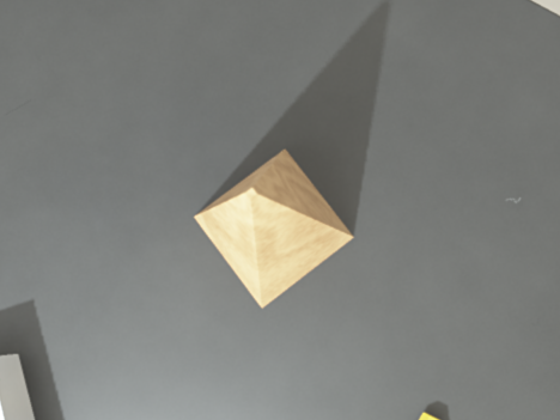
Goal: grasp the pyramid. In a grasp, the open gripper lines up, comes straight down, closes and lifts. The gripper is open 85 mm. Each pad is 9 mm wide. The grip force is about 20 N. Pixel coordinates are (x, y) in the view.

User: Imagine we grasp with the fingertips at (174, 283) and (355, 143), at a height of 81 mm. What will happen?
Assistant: It's held firmly, and lifts cleanly.
